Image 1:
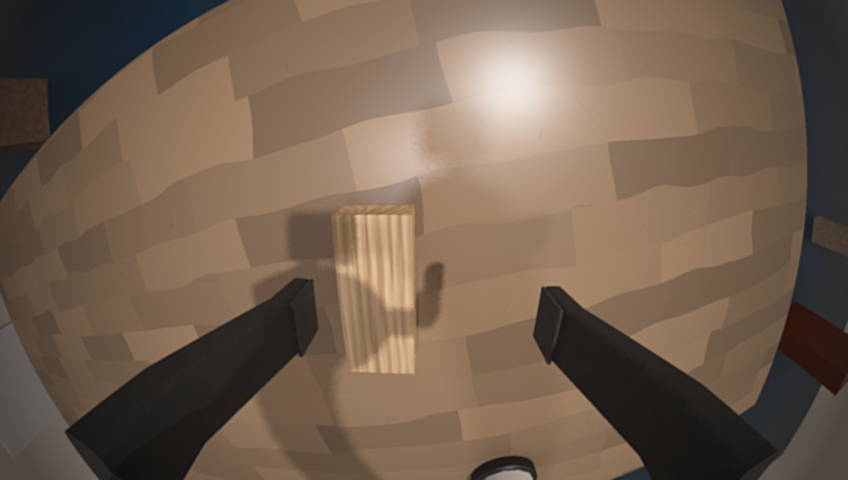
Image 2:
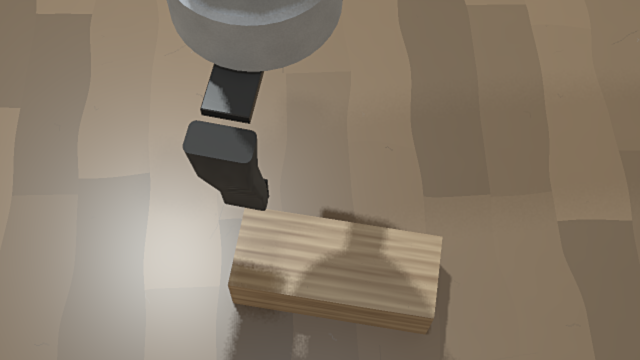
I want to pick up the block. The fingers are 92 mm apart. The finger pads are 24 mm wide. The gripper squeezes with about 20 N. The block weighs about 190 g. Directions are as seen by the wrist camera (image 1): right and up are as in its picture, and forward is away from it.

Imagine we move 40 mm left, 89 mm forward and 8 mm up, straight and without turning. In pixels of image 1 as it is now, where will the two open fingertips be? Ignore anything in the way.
(302, 266) and (434, 272)

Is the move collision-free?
Yes.
